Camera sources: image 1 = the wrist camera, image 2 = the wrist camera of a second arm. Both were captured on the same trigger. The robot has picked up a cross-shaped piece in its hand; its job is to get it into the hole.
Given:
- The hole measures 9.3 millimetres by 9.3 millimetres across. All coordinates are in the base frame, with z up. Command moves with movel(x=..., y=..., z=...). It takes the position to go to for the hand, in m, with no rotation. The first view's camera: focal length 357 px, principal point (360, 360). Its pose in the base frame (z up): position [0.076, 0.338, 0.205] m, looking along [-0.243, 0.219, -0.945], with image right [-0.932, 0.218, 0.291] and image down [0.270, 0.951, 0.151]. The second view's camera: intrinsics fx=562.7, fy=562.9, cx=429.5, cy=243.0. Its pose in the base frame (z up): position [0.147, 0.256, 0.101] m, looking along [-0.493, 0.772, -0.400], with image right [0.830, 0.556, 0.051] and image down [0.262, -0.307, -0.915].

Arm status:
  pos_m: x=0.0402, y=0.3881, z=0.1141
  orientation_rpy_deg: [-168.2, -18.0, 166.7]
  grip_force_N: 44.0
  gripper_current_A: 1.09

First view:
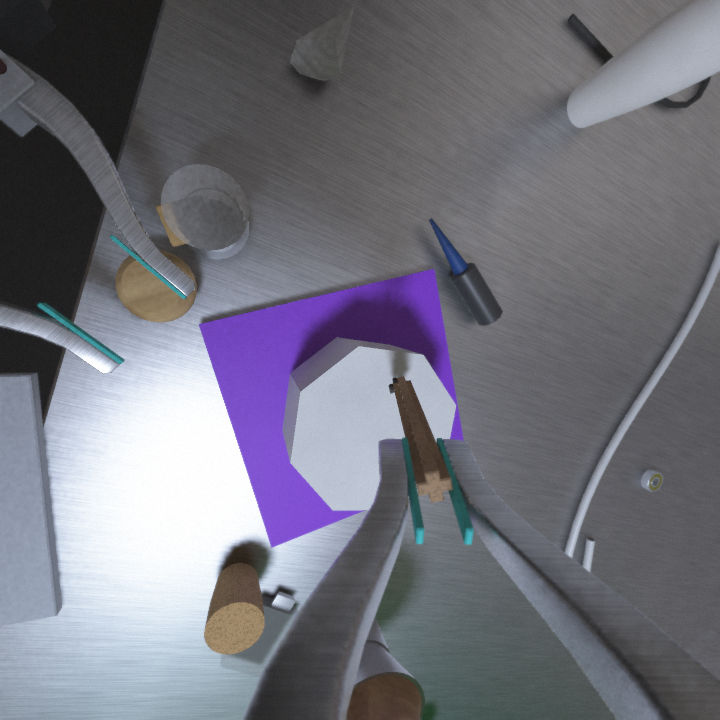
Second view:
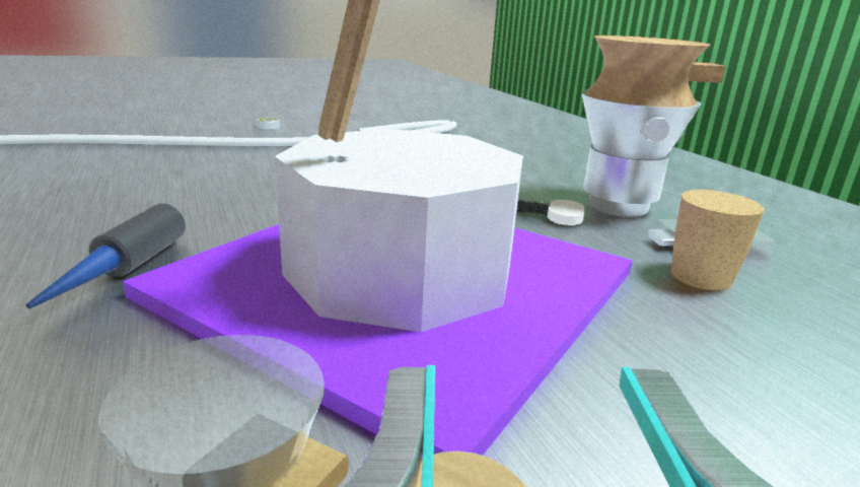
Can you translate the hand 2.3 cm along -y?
movel(x=0.0402, y=0.3651, z=0.1141)
